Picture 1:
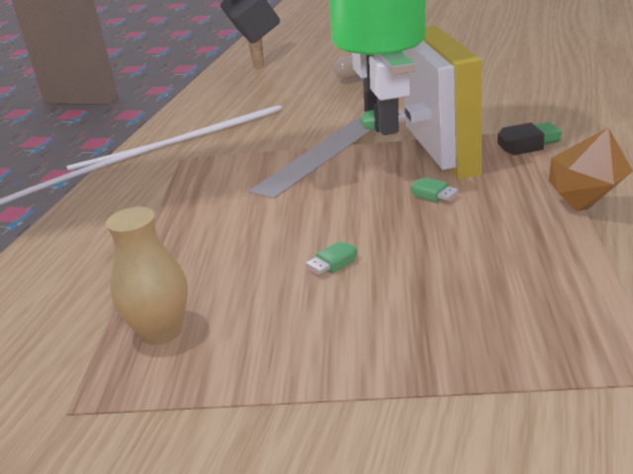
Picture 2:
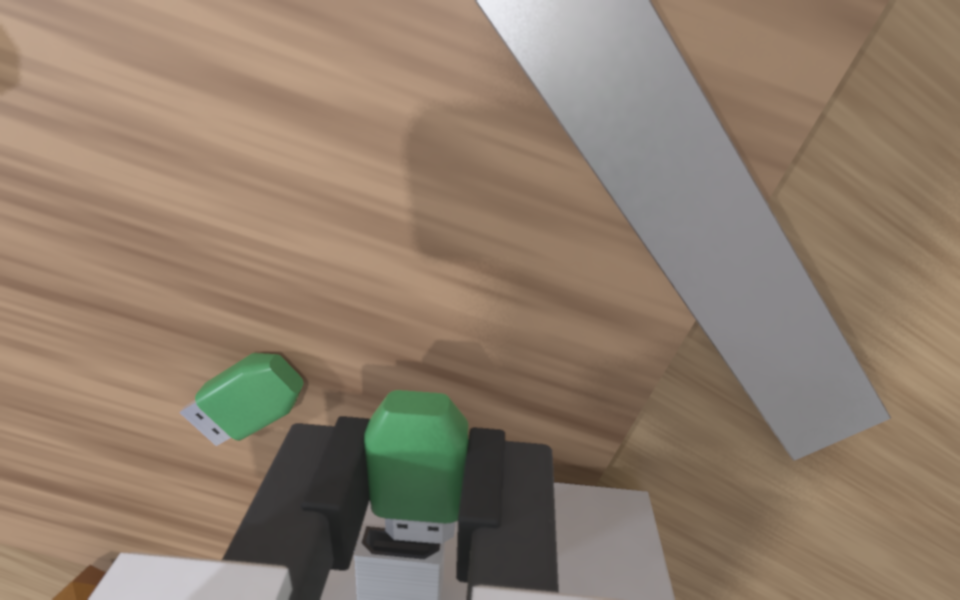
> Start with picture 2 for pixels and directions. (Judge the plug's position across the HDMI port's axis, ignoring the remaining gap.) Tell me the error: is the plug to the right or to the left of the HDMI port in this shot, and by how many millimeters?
To the right, 3.8 millimeters

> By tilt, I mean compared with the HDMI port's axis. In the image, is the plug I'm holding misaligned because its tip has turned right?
Yes

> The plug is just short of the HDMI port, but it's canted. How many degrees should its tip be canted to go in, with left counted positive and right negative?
+2°
